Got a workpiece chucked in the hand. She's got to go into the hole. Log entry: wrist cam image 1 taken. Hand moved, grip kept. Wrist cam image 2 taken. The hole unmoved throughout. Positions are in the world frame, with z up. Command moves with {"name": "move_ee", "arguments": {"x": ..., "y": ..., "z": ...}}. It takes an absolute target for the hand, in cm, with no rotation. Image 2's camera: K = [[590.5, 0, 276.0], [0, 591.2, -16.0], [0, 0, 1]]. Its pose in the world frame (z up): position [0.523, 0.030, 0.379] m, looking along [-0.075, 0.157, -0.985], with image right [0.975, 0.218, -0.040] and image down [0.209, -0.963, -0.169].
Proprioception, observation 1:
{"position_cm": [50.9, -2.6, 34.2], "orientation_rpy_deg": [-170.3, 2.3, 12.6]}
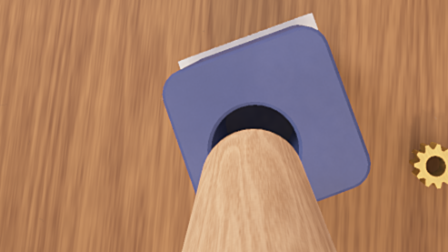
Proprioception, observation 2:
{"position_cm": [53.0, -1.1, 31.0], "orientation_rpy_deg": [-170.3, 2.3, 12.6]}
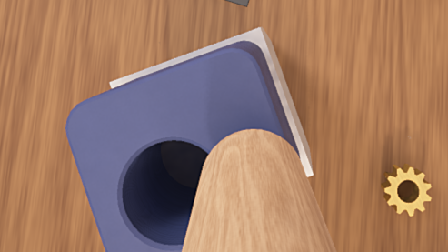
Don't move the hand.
{"name": "move_ee", "arguments": {"x": 53.0, "y": -1.1, "z": 31.0}}
